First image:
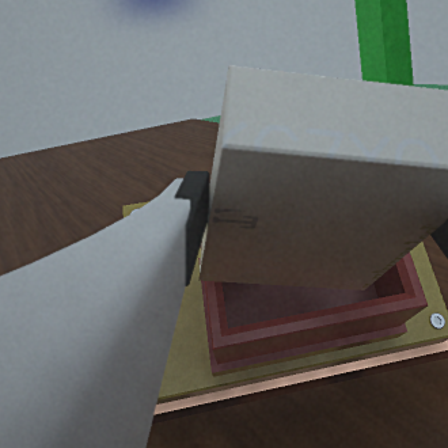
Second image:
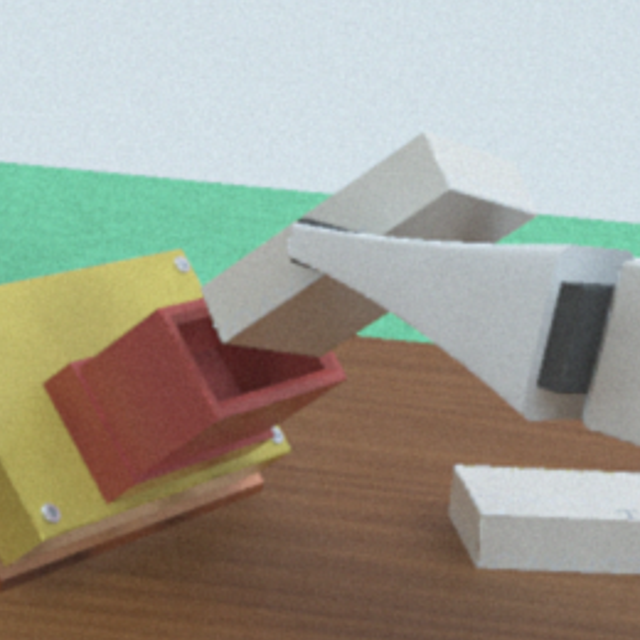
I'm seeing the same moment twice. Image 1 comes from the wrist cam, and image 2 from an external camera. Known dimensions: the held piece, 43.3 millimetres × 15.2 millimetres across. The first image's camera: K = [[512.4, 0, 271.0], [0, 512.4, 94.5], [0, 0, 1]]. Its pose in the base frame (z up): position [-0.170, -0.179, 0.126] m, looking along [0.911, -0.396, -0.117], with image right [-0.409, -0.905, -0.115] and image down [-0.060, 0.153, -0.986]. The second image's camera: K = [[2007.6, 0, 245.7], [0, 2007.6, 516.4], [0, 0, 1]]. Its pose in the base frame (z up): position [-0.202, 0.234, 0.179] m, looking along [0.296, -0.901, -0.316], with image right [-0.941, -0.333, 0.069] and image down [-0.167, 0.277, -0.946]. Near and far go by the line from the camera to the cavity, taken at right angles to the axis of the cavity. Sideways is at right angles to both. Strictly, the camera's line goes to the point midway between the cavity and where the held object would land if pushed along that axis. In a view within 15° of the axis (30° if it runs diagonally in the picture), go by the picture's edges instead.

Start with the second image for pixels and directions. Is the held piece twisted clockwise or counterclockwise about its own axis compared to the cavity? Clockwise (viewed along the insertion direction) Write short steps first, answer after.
Across its tip, its midline runs from x=250, y=299 to x=272, y=349
Matched to the cavity, that would run from x=247, y=299 to x=275, y=349
So it's rolled about 12° clockwise
So: Clockwise
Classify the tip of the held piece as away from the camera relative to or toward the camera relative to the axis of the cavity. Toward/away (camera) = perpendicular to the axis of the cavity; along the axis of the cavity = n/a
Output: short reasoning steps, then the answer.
The second image: tip at x=261, y=324, cavity at x=257, y=344
The first image: tip at x=282, y=256, cavity at x=310, y=267
Let g be the gap along the axis, d the offset away from the second image's camera, and s the offset downward in the second image
s ≈ -3.5 mm
In the second image it looks 3.6 mm out along the axis: 0.83 g + 0.56 d = 3.6
In the first image it looks -7.8 mm across the axis (right is positive): 0.68 d + 0.73 s = -7.8
Solving: g = 9.5 mm, d = -7.7 mm
So: Toward
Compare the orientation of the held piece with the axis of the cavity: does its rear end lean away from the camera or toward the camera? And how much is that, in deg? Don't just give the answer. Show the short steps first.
If it were straight, the held piece would be seen about 56° from end-on
It's seen about 63° from end-on
Its rear end leans 63 - 56 = 7° away from the camera, so its tip points toward the camera
So: Away, 7°
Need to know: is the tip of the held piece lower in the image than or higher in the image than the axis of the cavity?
Higher
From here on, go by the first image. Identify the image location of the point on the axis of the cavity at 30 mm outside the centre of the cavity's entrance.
x=324, y=232
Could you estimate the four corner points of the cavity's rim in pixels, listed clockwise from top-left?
x=216, y=245, x=382, y=216, x=407, y=291, x=227, y=327
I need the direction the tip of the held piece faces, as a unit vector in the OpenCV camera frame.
[-0.16, 0.57, 0.80]
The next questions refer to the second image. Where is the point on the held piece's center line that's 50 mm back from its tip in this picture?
x=418, y=218
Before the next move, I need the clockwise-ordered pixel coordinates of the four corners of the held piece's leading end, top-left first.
x=200, y=290, x=297, y=308, x=318, y=356, x=222, y=342
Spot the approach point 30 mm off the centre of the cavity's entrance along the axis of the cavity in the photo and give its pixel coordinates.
x=340, y=285
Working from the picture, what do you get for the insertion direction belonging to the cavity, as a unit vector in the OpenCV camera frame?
[-0.67, 0.43, 0.60]
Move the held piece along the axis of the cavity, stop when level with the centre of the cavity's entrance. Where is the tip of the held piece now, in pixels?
x=235, y=343
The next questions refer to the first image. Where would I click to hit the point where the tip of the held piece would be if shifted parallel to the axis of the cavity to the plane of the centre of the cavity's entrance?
x=280, y=266
